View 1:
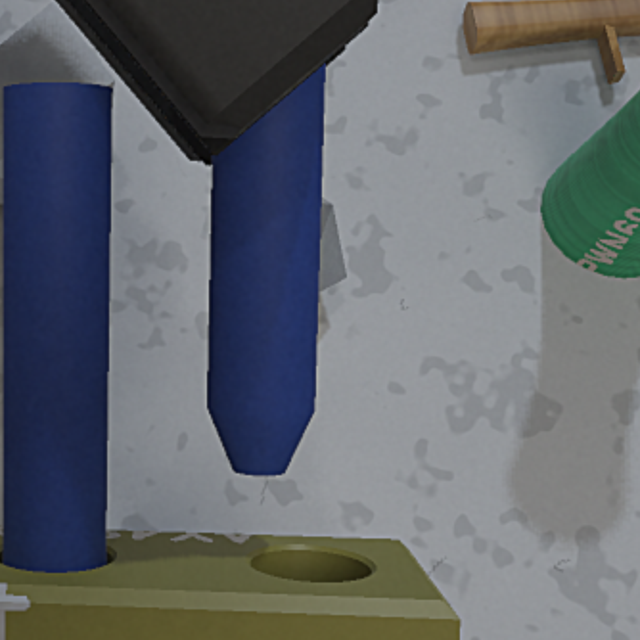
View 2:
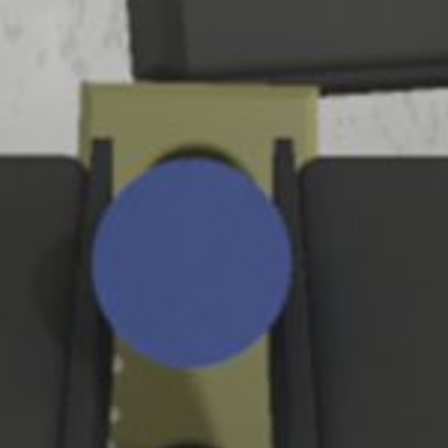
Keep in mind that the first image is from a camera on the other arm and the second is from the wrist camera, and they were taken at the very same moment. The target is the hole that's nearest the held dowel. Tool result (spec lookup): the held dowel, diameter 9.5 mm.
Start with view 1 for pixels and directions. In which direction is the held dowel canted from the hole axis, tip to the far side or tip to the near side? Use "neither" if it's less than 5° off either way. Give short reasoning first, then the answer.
Tip at [258, 471]
30 mm back along its center line: [267, 129]
If it were straight, that would be at [269, 127]
The difference has a component of 1.0 px to the far side
At about 0.89 px/mm, that's 1.0 / 0.89 = 1.1 mm
Its tail end leans asin(1.1 / 30) = 2° that way, so its tip points to the near side
Answer: neither
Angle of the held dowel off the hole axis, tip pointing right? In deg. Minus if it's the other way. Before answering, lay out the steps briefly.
Tip at [258, 471]
30 mm back along its center line: [267, 129]
If it were straight, that would be at [269, 127]
The difference has a component of 2.4 px left
At about 11.83 px/mm, that's 2.4 / 11.83 = 0.2 mm
Its tail end leans asin(0.2 / 30) = 0° that way
Answer: 0
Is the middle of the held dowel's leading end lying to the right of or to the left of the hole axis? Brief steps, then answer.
Tip at [258, 471], hole at [310, 562]
Gap along the axis ≈ 8.1 mm
Pushed straight in, it lands at [256, 559]
Its miss has a component of 54.1 px left
Scale that way ≈ 11.41 px/mm
Offset = 54.1 / 11.41 = 4.7 mm
Answer: left
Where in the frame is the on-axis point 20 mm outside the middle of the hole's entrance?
[318, 339]
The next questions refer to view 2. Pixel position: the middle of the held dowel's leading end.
[191, 272]
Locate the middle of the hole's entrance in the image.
[194, 213]
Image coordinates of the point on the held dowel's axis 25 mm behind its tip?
[191, 268]
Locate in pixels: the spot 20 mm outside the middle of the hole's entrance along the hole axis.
[204, 201]
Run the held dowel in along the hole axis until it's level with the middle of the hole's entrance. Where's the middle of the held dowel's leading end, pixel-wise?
[188, 273]
